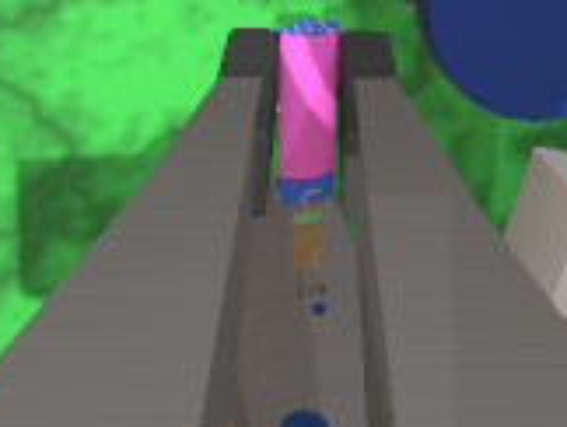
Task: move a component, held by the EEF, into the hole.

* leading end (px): (302, 264)
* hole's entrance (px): (311, 289)
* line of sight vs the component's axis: 52 deg
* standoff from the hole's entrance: 1.4 mm
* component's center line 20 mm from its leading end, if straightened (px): (300, 144)
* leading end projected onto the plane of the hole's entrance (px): (302, 272)
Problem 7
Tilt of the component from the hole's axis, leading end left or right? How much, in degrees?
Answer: left, 2 deg
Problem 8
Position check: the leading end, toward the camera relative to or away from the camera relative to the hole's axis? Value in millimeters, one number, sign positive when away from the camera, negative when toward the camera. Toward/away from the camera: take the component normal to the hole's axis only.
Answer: 3.6
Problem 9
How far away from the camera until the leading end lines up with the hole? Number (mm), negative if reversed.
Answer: -3.6
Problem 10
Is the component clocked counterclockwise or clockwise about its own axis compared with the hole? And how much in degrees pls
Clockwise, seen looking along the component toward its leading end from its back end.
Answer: Hard to tell from this view: somewhere between 28 deg clockwise and 12 deg counterclockwise. I'd look again from closer, or from another side.
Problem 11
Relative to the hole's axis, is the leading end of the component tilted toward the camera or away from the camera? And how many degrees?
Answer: 0 deg
